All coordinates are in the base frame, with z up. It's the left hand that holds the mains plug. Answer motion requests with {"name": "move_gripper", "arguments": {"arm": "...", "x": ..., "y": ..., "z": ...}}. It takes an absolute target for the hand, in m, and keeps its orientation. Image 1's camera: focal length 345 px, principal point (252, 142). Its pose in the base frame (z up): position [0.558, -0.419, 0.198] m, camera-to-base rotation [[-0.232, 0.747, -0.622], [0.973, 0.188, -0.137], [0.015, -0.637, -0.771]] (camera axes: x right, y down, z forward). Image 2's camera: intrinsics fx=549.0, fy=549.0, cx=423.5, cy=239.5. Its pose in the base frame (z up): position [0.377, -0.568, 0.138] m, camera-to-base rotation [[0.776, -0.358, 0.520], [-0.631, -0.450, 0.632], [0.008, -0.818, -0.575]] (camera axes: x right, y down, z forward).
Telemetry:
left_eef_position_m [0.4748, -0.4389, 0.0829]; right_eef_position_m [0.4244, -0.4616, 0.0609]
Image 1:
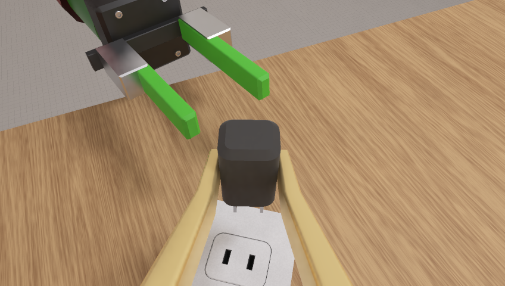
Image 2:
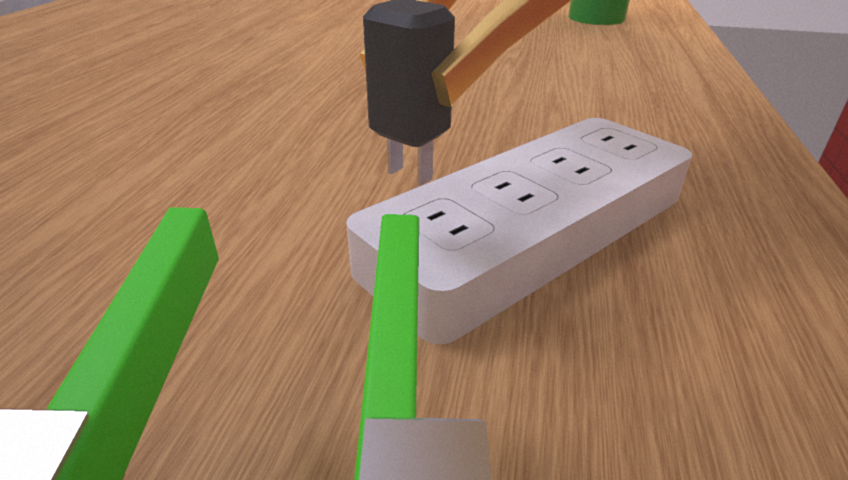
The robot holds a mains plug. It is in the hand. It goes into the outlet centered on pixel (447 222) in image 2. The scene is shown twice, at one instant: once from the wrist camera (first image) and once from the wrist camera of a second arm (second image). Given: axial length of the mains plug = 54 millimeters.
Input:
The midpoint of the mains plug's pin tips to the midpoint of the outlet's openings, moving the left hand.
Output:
{"name": "move_gripper", "arguments": {"arm": "left", "x": 0.4918, "y": -0.4397, "z": 0.0580}}
